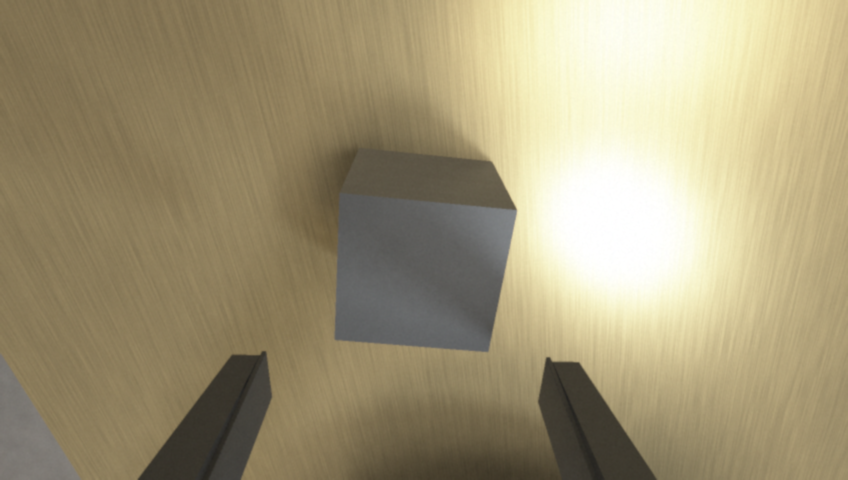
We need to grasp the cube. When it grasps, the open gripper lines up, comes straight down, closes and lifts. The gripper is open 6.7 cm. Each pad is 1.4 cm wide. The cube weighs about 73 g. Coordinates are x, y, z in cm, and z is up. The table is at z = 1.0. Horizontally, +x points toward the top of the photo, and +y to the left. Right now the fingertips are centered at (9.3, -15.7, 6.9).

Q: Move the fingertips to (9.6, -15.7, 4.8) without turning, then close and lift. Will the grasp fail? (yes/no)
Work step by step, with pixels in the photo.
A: Open fingertips: (290, 314) and (525, 320)
Their height above the table: 3.8 cm
Way in: clear.
The fingers overlap it by 0.5 cm from their tips.
Width at the pads: 4.3 cm
Once gripped, the pads press on it head-on.
Weight: about 73 g
Center of mass: (419, 243), 1.7 cm horizontally from the middle of where it's gripped
The pads can hold that.
Answer: no
